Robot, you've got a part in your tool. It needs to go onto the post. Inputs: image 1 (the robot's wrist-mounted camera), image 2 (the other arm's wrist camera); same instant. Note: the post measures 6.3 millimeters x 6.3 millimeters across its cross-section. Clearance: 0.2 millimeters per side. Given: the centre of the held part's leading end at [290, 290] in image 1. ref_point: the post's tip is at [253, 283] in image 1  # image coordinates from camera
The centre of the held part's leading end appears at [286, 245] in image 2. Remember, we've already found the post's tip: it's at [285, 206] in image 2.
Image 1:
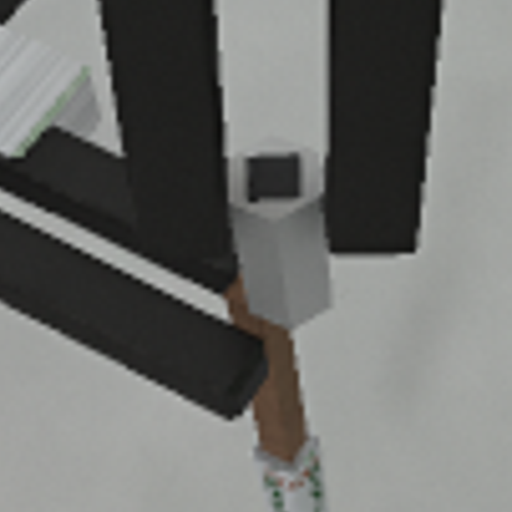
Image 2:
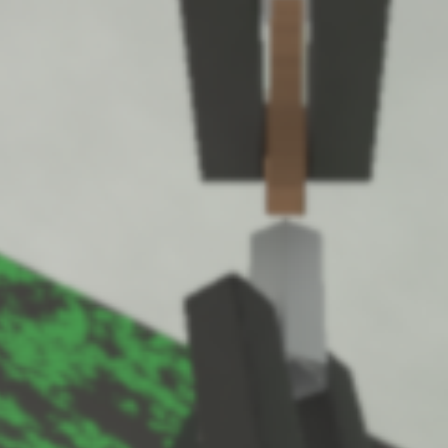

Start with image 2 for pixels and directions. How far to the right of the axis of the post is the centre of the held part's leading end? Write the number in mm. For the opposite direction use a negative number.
0.2
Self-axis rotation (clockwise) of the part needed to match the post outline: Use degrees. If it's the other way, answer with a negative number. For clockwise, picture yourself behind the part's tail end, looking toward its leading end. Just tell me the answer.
32
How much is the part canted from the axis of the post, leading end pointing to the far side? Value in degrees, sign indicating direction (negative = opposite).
0
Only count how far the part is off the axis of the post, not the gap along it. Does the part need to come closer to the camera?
Yes.
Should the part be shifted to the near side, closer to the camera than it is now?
Yes
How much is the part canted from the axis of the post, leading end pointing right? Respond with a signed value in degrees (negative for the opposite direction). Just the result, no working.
0
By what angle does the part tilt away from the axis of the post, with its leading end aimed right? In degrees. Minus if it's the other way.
0
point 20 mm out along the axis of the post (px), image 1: [236, 197]
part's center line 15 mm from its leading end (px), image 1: [280, 226]
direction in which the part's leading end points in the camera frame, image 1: [0.07, 0.48, 0.87]
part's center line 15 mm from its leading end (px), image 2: [287, 320]
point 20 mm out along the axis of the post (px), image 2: [285, 309]
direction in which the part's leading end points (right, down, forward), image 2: [-0.01, -0.76, 0.65]
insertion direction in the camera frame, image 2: [0.00, -0.76, 0.64]
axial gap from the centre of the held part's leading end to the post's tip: 2.5 mm
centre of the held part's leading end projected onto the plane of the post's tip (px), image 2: [286, 233]
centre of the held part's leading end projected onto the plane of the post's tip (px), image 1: [291, 300]
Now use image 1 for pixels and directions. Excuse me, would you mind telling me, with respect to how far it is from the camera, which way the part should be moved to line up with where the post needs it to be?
Farther from the camera
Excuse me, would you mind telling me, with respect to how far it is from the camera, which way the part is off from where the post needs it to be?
Too near the camera
